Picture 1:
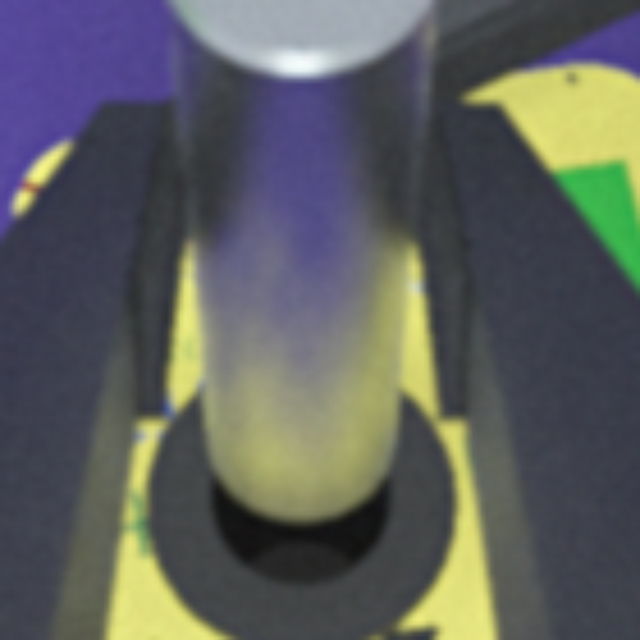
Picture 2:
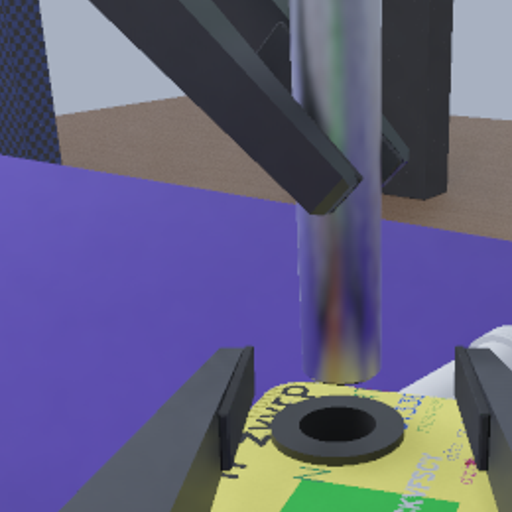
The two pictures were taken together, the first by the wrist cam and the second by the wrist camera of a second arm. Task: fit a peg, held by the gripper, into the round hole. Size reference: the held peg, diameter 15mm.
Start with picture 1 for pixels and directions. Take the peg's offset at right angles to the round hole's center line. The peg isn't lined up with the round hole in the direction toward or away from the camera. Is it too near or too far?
Too far
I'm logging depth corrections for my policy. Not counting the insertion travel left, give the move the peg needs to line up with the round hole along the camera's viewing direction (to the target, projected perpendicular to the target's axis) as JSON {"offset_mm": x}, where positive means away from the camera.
{"offset_mm": -1.1}
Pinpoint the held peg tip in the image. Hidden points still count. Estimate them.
(301, 433)
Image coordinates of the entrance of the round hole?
(301, 497)
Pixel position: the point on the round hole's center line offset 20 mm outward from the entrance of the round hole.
(301, 406)
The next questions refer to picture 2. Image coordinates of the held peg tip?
(341, 370)
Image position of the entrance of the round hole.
(337, 423)
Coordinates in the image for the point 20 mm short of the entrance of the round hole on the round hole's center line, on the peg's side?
(335, 329)
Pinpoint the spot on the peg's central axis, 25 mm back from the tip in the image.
(339, 243)
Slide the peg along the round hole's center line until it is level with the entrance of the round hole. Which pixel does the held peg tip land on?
(342, 425)
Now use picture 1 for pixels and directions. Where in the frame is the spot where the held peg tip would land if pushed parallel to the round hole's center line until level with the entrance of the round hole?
(301, 485)
